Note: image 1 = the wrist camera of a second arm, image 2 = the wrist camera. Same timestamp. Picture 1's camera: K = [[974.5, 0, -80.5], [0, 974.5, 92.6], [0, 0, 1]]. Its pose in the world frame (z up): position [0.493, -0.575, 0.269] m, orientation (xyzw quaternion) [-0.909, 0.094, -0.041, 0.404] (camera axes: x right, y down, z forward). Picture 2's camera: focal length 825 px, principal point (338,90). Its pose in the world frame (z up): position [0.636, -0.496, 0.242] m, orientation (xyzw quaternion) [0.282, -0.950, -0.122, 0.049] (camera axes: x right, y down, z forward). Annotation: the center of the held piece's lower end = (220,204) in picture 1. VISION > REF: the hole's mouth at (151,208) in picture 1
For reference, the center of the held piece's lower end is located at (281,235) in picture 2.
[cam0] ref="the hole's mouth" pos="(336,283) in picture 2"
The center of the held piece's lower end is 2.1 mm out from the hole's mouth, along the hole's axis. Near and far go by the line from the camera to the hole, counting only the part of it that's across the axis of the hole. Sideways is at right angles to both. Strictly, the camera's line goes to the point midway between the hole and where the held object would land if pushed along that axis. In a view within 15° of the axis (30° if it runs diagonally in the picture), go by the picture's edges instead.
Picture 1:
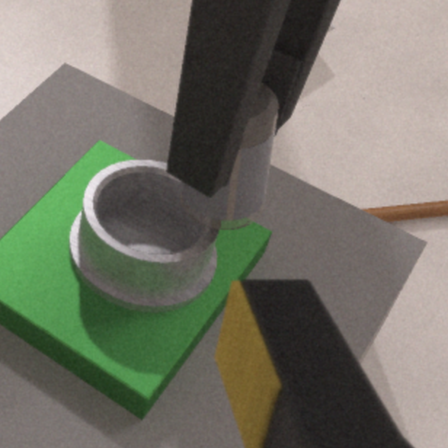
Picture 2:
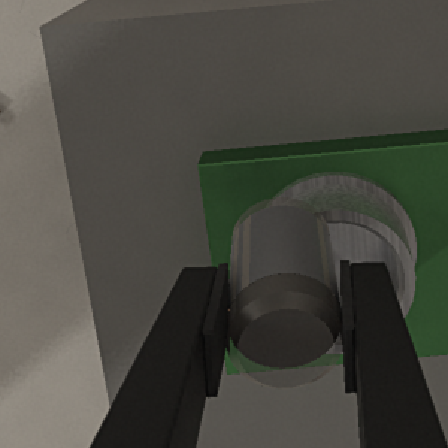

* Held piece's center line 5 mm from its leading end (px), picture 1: (222,191)
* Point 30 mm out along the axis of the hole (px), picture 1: (171,124)
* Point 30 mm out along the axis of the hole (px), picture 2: (339,363)
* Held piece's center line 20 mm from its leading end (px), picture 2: (283,290)
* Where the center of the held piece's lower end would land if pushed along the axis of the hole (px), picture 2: (281,231)
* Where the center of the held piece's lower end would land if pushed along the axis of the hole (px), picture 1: (219,210)
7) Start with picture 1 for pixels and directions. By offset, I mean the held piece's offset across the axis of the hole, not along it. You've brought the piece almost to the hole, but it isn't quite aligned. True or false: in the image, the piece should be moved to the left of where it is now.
True
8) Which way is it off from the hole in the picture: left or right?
Right
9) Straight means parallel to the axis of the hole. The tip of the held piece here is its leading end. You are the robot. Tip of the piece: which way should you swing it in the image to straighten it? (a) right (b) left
b
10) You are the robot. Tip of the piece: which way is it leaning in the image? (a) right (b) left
a
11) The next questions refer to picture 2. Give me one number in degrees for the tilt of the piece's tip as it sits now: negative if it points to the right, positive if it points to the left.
+4°
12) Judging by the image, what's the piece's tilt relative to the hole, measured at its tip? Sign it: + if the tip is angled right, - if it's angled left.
-4°
